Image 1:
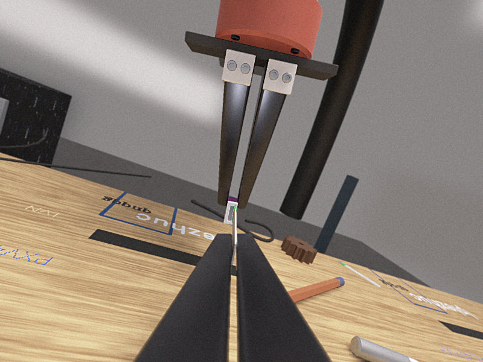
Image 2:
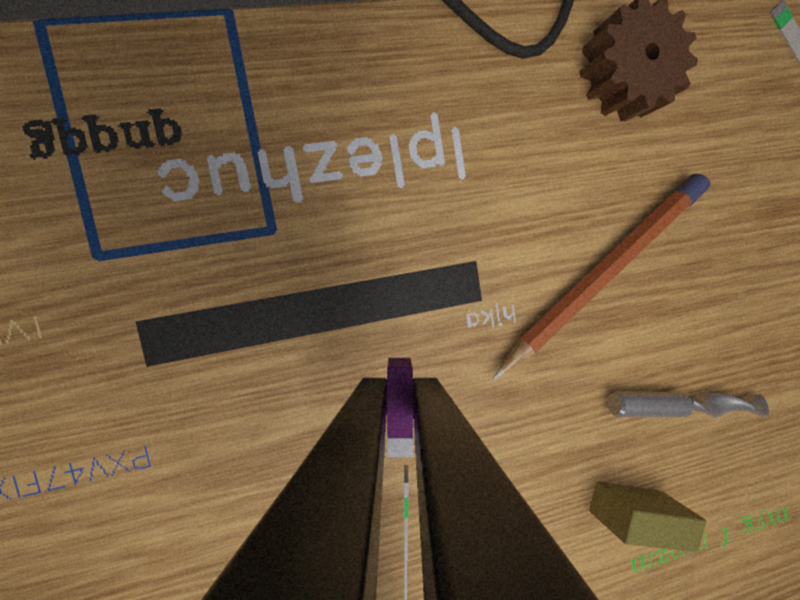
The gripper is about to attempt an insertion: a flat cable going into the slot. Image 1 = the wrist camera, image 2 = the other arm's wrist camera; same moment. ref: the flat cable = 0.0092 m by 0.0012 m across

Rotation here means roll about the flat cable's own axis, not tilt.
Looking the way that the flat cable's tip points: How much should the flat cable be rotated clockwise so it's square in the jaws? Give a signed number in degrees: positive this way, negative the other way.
-9
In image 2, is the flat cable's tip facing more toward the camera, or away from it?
Toward
